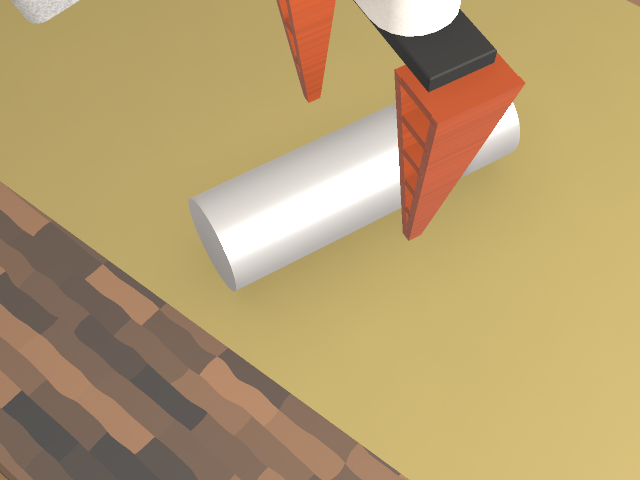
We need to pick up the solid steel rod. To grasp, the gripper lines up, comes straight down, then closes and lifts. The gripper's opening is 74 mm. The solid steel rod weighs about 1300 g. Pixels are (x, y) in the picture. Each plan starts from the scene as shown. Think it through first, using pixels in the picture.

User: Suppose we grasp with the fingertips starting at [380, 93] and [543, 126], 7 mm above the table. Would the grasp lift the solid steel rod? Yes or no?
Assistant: Way in: clear.
The fingers overlap it by 31 mm from their tips.
They meet a corner or a slope.
That's too steep for friction to hold.
Answer: No

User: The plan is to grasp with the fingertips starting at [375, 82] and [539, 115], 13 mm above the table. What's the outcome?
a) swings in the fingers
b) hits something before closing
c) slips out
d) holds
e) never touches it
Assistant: Way in: clear.
The fingers overlap it by 25 mm from their tips.
They meet a corner or a slope.
That's too steep for friction to hold.
Answer: c
